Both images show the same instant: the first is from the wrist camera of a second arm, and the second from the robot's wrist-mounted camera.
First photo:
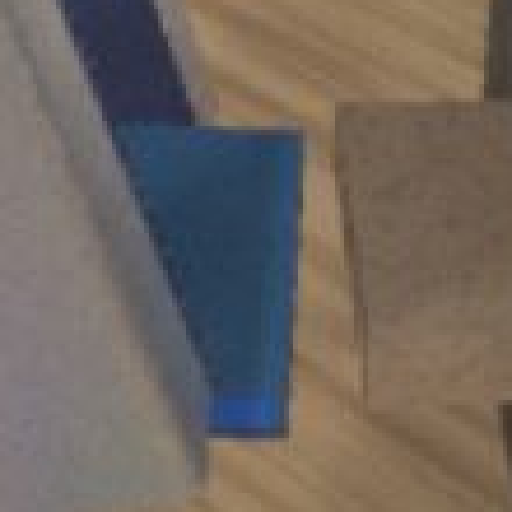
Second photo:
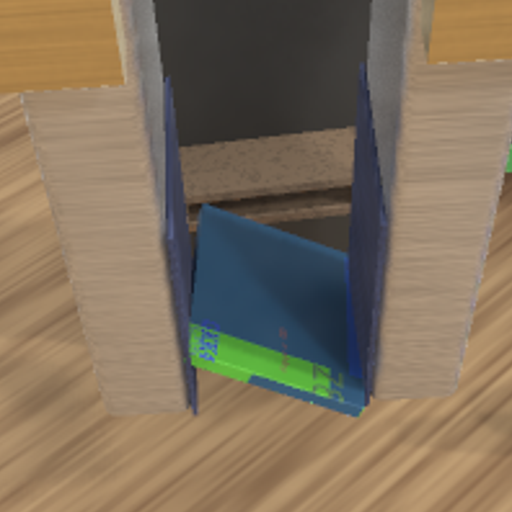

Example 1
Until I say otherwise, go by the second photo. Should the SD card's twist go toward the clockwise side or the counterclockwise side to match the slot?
counterclockwise
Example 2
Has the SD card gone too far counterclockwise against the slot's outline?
No
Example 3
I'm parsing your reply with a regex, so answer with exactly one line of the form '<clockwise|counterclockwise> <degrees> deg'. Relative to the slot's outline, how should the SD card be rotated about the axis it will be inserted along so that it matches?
counterclockwise 26 deg
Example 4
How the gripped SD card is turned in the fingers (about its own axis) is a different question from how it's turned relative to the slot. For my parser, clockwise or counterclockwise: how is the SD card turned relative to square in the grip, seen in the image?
clockwise
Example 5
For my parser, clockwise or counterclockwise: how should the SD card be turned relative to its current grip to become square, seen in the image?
counterclockwise
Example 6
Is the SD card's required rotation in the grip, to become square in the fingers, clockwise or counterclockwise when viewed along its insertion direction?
Counterclockwise
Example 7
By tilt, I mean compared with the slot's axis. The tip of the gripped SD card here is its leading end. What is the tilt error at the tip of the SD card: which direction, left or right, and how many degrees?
Right, 7°
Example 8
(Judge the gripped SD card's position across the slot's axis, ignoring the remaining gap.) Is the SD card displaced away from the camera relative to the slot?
Yes
